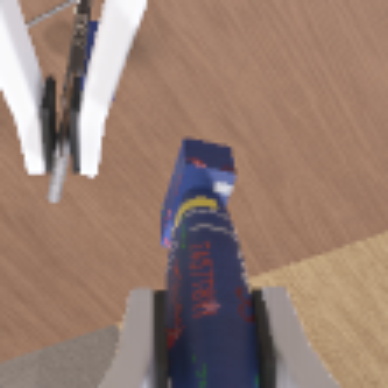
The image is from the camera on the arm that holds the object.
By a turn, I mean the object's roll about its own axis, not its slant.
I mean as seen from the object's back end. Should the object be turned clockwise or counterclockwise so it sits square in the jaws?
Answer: Counterclockwise
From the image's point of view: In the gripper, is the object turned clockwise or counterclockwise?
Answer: Clockwise
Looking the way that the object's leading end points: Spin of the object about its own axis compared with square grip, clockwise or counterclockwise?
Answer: Clockwise
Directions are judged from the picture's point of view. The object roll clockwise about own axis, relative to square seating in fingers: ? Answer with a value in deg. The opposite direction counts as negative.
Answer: 15
